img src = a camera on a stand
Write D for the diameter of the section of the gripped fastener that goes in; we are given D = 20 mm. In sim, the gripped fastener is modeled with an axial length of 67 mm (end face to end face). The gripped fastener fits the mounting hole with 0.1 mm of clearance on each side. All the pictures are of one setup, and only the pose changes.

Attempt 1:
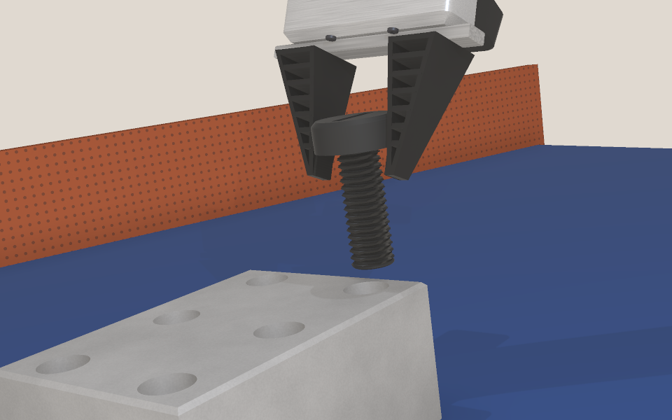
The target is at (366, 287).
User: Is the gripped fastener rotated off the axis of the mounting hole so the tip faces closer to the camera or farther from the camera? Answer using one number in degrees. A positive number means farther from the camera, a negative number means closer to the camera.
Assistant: 0

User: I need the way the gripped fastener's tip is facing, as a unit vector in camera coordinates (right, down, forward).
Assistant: [0.14, 0.97, 0.18]

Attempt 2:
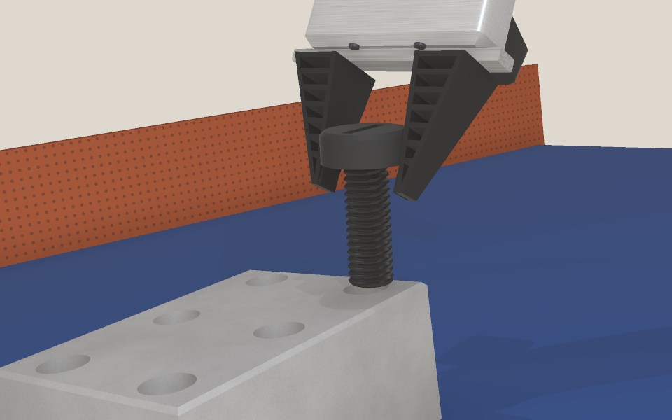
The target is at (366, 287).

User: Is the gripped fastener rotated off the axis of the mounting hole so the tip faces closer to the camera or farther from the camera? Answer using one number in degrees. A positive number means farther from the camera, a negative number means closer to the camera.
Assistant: 3

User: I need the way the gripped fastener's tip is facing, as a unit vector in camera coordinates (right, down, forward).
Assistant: [0.05, 0.97, 0.23]

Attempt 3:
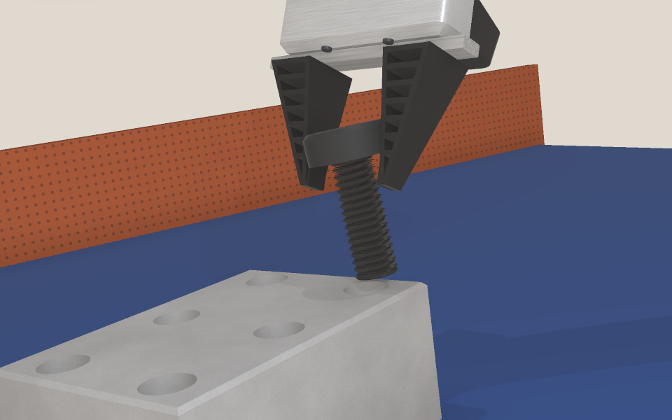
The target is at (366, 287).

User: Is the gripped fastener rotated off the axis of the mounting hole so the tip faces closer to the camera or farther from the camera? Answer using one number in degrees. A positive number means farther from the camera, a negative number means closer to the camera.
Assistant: -4

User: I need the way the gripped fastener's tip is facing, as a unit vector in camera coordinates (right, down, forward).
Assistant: [0.22, 0.97, 0.10]

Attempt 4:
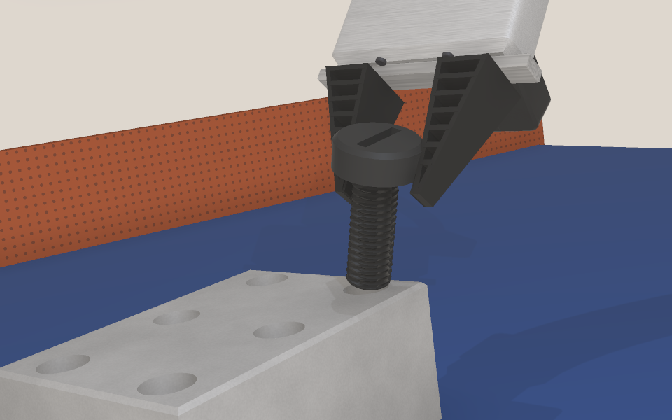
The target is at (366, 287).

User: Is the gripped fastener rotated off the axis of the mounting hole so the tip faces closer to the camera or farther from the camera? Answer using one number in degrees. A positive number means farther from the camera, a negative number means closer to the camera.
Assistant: 16

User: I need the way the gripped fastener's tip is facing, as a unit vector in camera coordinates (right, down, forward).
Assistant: [-0.05, 0.90, 0.43]

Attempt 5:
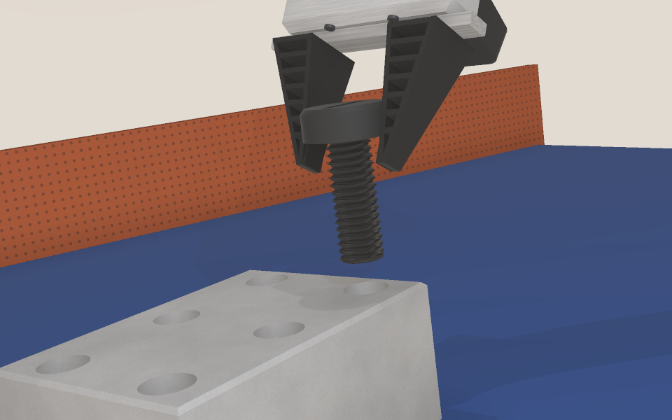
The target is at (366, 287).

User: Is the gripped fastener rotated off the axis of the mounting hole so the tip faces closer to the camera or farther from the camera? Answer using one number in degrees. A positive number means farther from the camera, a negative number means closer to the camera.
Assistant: 0

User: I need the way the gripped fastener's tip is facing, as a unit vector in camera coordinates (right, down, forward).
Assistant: [0.12, 0.98, 0.18]

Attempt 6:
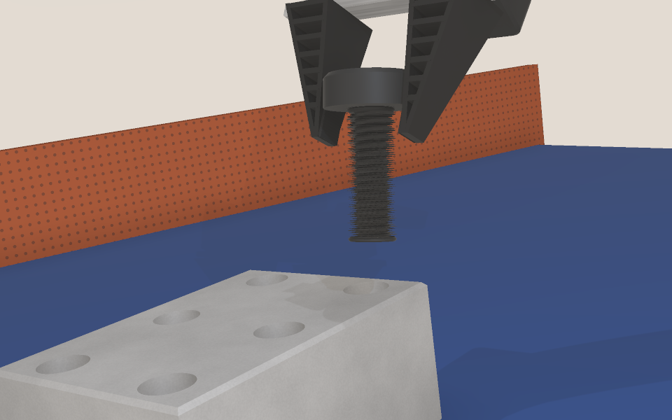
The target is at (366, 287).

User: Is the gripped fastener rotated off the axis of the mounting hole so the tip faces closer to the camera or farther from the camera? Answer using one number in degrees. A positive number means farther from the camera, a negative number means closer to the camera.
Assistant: -9

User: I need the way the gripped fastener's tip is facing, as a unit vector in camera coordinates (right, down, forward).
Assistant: [0.01, 1.00, 0.02]

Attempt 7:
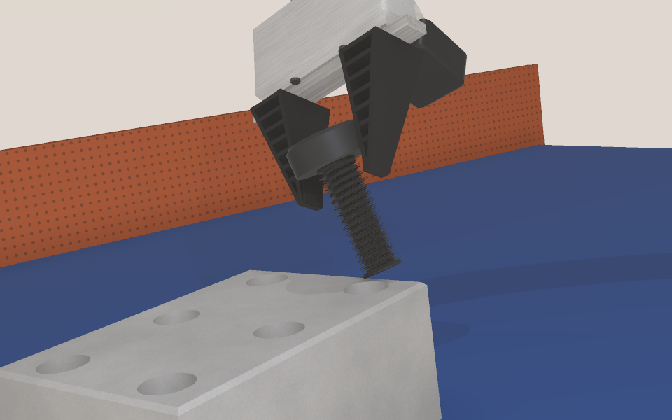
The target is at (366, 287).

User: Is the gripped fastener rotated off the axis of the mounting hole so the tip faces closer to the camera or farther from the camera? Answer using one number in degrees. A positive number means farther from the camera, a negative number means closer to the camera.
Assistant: -13

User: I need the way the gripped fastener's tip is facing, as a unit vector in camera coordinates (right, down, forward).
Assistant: [0.41, 0.91, -0.05]

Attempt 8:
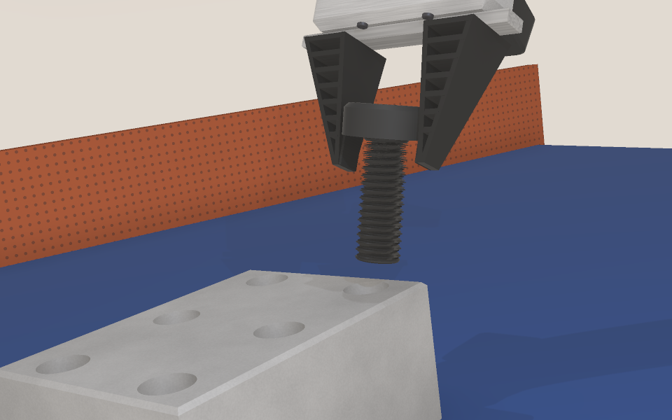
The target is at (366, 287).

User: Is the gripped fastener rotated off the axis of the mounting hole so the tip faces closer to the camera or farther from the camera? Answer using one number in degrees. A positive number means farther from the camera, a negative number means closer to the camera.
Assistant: -3

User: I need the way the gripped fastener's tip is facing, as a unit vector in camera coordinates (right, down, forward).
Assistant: [-0.07, 0.99, 0.12]
